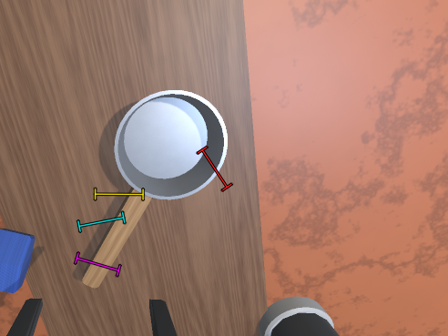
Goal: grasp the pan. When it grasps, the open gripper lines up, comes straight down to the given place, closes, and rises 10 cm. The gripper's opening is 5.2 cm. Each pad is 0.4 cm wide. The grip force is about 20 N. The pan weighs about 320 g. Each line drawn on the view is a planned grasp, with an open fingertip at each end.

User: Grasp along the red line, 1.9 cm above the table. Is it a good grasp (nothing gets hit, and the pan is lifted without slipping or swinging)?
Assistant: No.
